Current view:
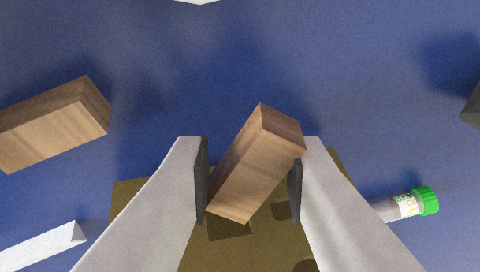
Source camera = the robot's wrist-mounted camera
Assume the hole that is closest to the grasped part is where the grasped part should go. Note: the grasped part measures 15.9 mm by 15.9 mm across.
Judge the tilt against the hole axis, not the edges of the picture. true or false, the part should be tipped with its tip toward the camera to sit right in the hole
false
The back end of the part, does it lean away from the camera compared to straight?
Yes
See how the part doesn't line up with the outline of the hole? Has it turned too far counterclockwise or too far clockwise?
clockwise
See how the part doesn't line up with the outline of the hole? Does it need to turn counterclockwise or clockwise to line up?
counterclockwise
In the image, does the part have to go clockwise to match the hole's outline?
No.
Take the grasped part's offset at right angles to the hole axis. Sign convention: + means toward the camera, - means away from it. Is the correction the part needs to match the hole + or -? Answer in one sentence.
The correction is +.
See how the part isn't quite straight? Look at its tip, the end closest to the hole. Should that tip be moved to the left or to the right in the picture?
Right
